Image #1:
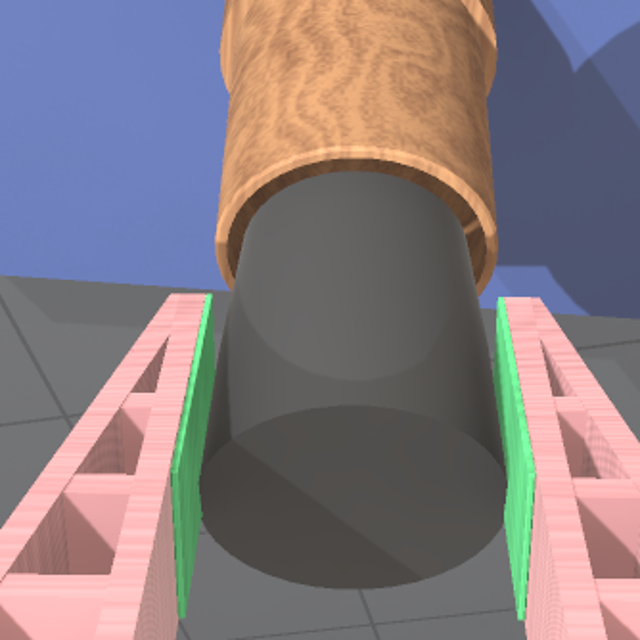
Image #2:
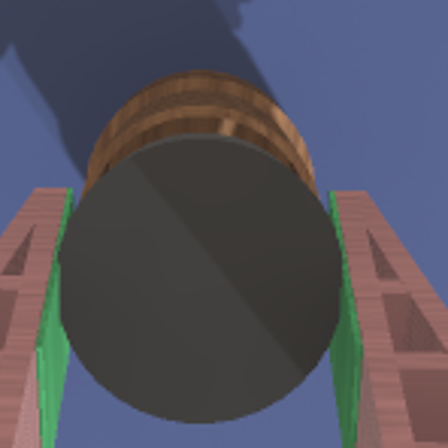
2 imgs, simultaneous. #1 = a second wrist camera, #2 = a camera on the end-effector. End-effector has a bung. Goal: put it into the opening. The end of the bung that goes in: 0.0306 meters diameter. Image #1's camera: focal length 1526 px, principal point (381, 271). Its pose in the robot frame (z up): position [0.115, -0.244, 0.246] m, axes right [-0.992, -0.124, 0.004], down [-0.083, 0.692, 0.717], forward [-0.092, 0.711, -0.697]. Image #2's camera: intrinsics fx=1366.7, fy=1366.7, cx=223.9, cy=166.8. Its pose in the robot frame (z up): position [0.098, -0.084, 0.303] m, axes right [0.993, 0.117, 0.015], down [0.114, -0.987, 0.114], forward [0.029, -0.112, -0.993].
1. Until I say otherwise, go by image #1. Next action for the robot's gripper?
It's lined up and straight, so push it straight in.

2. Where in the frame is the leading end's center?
(355, 254)

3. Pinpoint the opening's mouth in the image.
(356, 254)

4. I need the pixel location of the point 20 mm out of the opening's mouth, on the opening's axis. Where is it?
(355, 382)

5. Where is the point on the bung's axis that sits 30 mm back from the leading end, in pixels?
(353, 454)

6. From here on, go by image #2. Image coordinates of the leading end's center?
(201, 230)

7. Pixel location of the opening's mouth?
(199, 228)

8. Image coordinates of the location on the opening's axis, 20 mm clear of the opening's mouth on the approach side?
(199, 254)

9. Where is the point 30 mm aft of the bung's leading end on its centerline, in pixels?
(200, 271)

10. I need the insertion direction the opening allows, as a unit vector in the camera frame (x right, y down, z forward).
[-0.02, -0.11, 0.99]

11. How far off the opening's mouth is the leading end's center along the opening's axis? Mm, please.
0.2 mm

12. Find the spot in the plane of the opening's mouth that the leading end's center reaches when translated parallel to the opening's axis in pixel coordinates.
(201, 230)

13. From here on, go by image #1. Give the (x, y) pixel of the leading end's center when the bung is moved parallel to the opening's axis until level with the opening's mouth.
(355, 253)
